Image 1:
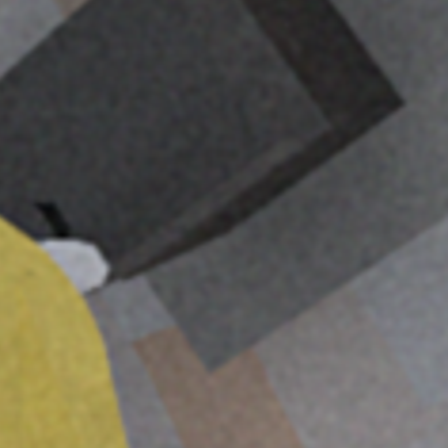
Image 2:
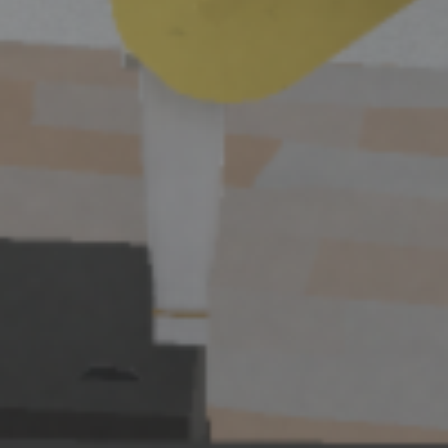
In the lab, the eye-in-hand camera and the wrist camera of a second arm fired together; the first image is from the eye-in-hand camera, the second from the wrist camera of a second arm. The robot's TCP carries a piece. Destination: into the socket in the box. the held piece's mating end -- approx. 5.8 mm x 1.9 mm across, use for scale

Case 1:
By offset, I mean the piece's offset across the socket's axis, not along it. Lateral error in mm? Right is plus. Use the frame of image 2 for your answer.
7.6 mm
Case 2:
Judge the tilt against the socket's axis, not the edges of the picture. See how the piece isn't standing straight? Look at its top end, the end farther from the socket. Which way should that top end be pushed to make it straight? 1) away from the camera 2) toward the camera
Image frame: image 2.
2
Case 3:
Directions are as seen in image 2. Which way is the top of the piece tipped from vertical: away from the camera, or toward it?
away
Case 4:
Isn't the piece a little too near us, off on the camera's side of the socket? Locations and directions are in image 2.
No
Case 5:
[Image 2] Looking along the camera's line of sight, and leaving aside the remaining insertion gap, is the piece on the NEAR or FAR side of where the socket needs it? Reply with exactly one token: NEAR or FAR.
FAR
